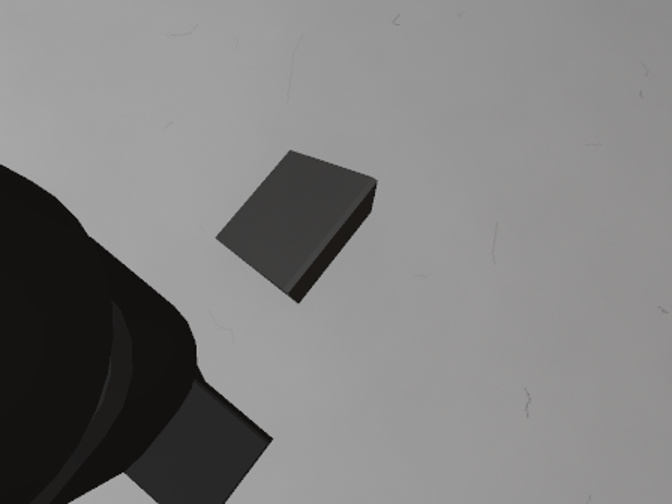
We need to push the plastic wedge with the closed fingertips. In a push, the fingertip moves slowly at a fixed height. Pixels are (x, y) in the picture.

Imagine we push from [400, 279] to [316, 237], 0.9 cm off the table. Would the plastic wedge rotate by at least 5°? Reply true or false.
false
